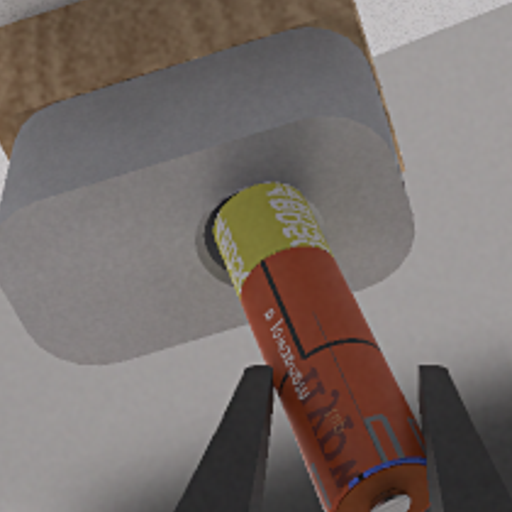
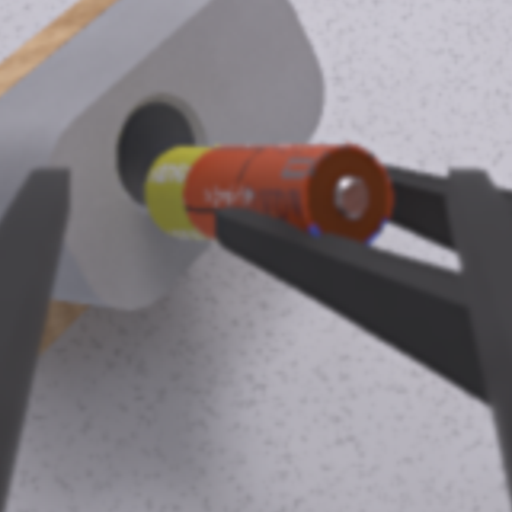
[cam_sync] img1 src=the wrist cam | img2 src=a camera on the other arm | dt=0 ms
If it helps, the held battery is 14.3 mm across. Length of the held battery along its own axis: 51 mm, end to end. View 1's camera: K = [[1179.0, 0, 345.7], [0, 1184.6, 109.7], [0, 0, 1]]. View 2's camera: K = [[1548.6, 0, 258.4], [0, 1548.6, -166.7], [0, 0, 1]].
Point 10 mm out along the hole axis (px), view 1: [264, 282]
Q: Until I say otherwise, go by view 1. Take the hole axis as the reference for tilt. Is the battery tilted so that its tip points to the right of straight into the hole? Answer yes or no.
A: no
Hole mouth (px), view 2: [162, 155]
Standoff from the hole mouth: 3 mm
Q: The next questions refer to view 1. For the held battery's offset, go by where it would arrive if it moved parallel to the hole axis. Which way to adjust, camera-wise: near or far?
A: Far.
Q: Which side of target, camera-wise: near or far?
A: Near.
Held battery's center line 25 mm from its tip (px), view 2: [259, 194]
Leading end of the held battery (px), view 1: [260, 218]
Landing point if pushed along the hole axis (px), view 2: [171, 191]
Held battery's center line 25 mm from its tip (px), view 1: [316, 343]
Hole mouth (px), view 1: [261, 239]
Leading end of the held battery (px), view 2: [184, 192]
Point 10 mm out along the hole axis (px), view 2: [203, 156]
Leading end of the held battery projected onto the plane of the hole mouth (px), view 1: [259, 206]
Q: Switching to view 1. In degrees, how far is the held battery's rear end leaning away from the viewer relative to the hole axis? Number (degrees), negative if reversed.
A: 7
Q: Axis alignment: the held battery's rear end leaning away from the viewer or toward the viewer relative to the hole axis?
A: Away
